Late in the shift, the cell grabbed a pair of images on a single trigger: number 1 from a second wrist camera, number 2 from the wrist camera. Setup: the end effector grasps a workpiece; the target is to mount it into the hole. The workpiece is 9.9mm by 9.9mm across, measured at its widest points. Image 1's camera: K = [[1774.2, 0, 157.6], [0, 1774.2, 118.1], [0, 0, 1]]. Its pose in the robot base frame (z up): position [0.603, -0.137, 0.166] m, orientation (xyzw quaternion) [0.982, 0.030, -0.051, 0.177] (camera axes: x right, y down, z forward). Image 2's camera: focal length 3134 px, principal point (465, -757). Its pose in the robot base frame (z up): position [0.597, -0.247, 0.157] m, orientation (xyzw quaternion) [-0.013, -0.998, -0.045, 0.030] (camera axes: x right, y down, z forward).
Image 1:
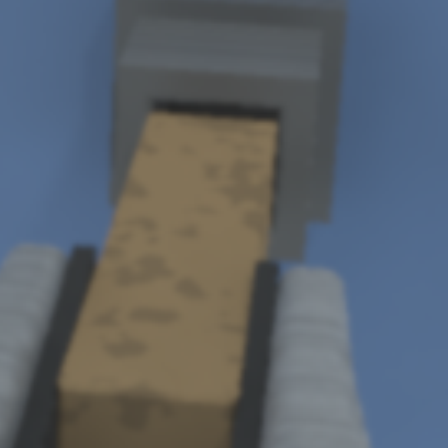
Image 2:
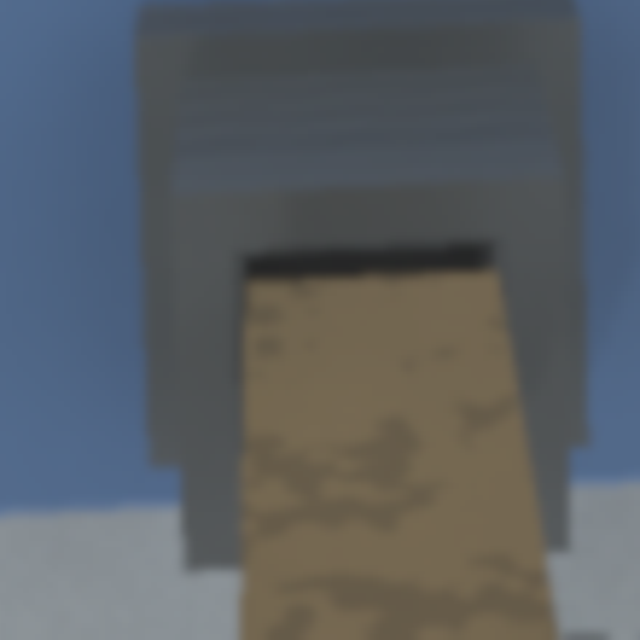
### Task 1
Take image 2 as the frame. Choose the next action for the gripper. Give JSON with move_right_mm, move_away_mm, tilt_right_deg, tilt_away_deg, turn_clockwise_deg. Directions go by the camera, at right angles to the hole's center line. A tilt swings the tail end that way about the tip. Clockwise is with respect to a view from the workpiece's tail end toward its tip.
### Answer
{"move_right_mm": 0.0, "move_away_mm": 0.1, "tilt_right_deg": 0, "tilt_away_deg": 0, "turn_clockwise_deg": 0}
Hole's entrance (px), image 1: (212, 165)
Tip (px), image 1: (209, 175)
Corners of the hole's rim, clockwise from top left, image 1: (152, 101), (279, 110), (271, 228), (147, 217)
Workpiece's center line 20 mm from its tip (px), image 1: (185, 284)
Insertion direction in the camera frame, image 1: [0.11, -0.34, 0.93]
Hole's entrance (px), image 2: (373, 374)
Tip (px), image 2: (375, 395)
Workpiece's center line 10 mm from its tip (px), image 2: (384, 518)
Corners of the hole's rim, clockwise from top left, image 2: (243, 259), (495, 247), (500, 488), (251, 501)
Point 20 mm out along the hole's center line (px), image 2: (391, 637)
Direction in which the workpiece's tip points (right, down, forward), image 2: [-0.06, -0.09, 0.99]
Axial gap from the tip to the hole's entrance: 2.0 mm
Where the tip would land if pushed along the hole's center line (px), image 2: (373, 372)
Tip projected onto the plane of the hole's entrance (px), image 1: (212, 166)
